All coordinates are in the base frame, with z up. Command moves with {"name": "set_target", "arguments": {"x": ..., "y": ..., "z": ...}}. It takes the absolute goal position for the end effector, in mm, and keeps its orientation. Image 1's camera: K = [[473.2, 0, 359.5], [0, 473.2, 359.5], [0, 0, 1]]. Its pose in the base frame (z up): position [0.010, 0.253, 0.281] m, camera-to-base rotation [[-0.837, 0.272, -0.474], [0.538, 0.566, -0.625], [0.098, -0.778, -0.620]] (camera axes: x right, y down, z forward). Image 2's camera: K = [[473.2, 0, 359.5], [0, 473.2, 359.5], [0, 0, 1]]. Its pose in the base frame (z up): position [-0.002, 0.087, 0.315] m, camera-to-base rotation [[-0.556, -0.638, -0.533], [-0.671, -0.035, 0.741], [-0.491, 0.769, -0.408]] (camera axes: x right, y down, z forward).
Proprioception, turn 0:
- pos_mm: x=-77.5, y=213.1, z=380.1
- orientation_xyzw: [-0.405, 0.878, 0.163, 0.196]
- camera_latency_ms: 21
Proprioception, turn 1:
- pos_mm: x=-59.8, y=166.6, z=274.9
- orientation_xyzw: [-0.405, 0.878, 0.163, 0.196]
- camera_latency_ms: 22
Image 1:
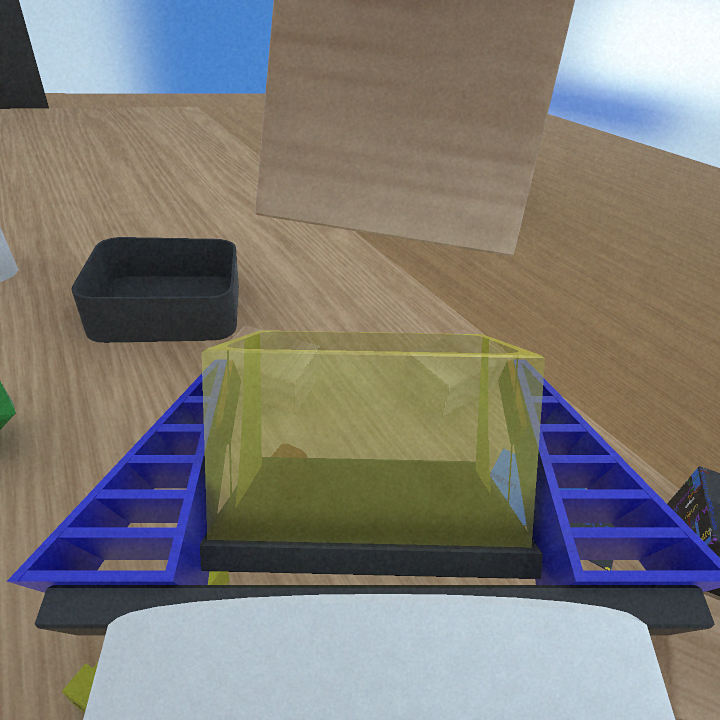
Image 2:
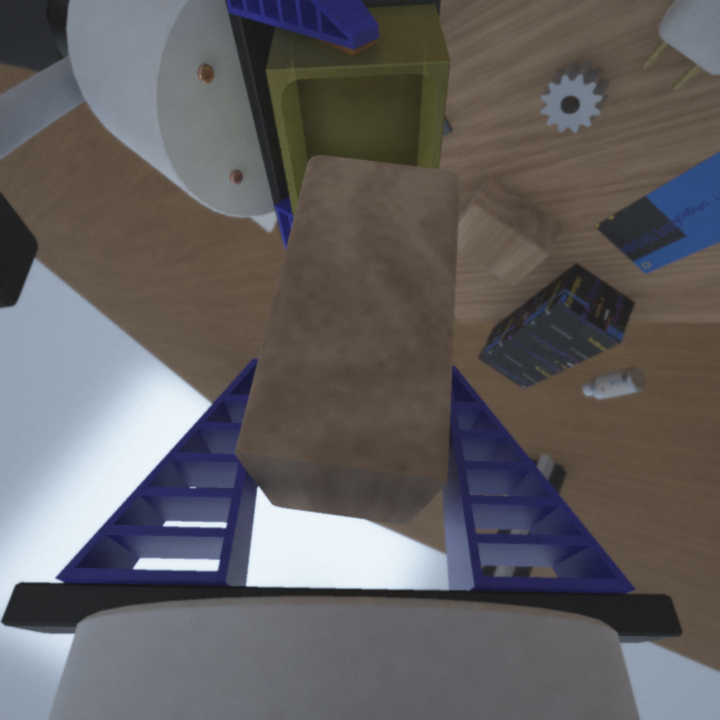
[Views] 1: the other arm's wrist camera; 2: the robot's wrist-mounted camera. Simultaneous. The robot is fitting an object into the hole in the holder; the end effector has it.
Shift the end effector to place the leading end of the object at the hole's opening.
{"name": "set_target", "arguments": {"x": -50.8, "y": 177.9, "z": 256.9}}
